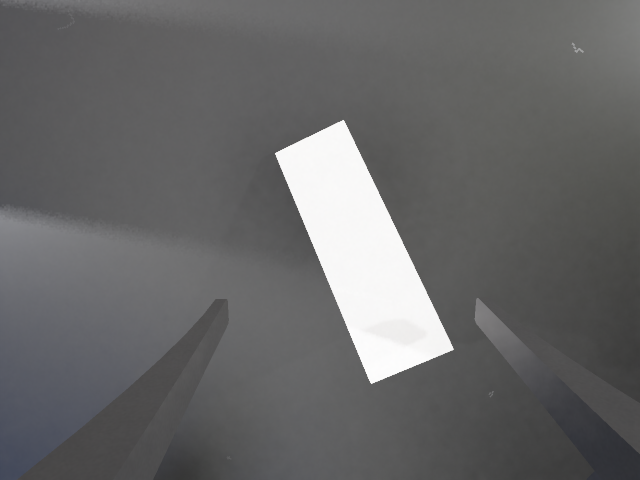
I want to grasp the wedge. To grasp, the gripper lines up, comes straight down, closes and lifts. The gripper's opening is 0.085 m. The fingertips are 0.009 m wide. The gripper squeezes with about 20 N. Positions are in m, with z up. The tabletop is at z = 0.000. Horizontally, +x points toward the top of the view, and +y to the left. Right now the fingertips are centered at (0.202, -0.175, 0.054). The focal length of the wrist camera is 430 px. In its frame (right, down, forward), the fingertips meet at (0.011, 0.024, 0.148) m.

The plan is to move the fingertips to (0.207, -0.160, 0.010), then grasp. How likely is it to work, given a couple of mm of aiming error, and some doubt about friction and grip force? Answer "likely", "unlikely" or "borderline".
borderline

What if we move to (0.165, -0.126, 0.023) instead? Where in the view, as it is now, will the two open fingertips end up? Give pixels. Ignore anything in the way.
(134, 361) and (330, 360)

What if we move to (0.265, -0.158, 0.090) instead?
(106, 113) and (479, 110)

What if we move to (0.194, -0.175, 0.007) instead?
(250, 286) and (437, 285)

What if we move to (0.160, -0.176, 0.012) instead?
(254, 359) and (439, 359)
